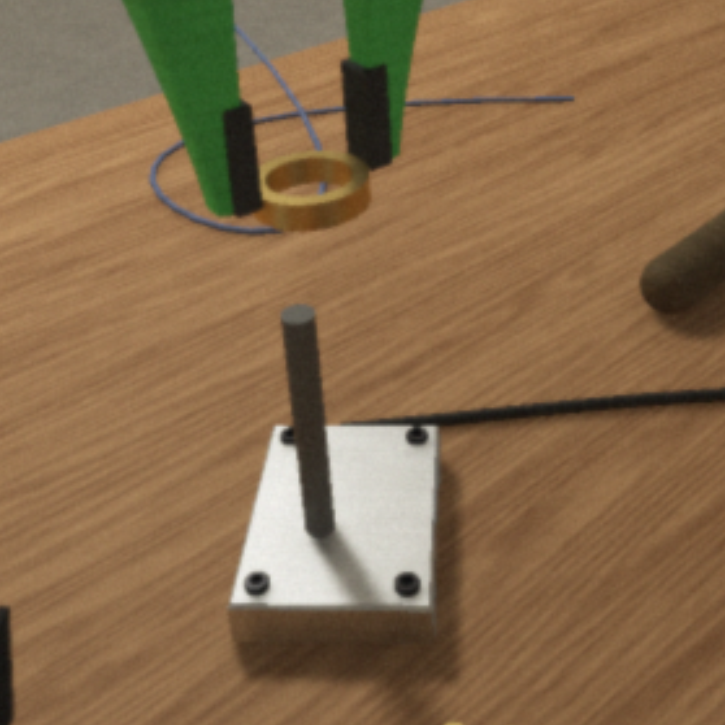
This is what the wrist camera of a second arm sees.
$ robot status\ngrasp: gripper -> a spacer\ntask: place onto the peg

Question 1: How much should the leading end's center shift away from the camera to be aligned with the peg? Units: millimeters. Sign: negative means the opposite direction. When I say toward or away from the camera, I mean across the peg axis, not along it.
-0.2

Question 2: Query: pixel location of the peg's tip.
[297, 313]

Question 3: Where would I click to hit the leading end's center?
[311, 203]

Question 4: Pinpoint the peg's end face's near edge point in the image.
[298, 323]

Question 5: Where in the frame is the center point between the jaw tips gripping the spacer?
[307, 183]

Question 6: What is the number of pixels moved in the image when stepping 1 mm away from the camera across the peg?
2.7

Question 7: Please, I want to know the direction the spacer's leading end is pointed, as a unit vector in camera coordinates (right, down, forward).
[0.05, 0.92, 0.40]

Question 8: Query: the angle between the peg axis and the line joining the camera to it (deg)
57 degrees

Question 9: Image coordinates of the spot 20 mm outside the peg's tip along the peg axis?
[288, 228]

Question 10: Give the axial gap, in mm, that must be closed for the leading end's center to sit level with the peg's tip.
25.1 mm

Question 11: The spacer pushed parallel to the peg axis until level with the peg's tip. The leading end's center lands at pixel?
[321, 310]

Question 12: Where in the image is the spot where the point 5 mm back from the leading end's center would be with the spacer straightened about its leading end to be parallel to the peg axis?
[309, 180]
